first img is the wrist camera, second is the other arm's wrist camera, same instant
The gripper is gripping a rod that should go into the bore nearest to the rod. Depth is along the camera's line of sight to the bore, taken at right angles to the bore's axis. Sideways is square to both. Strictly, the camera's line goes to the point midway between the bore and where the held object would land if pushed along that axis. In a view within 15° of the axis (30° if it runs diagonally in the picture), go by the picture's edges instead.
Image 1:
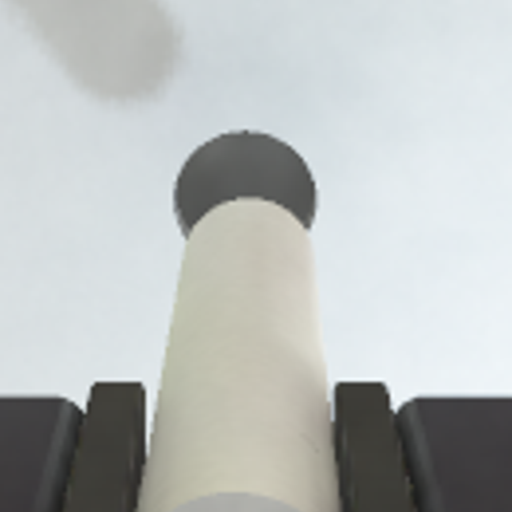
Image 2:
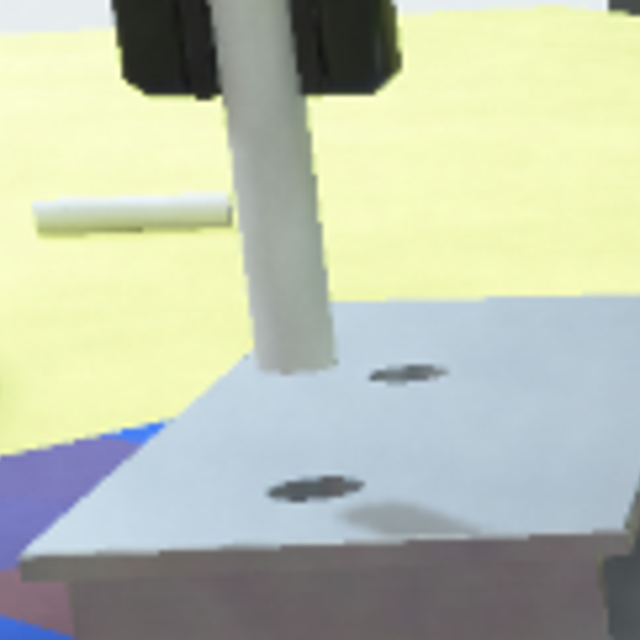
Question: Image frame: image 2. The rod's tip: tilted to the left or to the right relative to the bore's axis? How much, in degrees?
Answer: 1° left
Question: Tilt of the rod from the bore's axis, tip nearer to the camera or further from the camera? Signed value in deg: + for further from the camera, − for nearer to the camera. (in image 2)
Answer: 1
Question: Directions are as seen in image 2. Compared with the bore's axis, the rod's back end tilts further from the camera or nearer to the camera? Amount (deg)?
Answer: 1° nearer
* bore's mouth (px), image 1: (245, 200)
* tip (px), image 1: (249, 263)
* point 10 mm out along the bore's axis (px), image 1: (245, 242)
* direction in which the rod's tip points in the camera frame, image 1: [0.02, -0.19, 0.98]
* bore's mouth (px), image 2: (315, 488)
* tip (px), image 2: (297, 365)
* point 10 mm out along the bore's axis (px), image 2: (303, 401)
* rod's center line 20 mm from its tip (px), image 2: (275, 183)
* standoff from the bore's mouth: 14 mm
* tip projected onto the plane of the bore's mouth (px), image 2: (313, 488)
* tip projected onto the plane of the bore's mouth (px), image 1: (247, 201)
